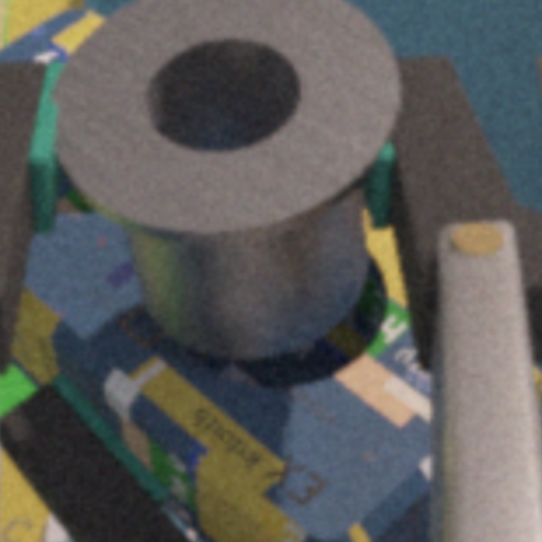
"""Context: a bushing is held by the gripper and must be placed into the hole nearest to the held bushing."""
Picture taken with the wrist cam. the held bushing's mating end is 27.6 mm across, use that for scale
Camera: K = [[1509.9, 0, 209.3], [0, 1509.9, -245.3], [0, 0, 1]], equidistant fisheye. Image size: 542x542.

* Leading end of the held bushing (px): [252, 263]
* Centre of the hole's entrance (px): [278, 297]
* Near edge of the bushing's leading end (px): [254, 358]
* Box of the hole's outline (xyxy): [168, 213, 388, 387]
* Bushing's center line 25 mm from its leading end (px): [228, 125]
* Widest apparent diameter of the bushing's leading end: 231 px
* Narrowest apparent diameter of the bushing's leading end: 179 px
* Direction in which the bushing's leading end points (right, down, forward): [0.12, 0.83, 0.55]
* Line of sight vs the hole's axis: 35.7°
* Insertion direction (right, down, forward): [0.04, 0.83, 0.55]
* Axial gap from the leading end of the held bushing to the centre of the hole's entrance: 12 mm
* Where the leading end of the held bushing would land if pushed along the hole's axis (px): [254, 320]
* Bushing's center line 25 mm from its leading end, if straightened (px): [246, 124]

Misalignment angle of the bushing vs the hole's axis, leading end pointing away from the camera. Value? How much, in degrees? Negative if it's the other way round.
-0.1

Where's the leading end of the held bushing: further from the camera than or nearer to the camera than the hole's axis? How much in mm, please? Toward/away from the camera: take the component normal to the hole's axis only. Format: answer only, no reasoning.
Nearer, 4 mm

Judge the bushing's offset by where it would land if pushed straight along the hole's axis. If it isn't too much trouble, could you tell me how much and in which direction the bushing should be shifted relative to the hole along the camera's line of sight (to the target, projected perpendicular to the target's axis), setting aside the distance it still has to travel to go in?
4 mm away from the camera

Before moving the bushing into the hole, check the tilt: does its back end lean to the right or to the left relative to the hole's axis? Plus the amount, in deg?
Left, 4.6°

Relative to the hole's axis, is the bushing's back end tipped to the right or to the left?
Left
